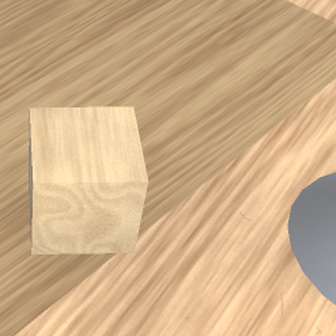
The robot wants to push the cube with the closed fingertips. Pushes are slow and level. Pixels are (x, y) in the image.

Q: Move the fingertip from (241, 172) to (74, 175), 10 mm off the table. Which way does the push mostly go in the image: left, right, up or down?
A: left

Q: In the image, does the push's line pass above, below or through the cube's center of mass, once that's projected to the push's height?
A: Above it

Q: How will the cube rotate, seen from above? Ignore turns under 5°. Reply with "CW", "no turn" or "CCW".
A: CCW
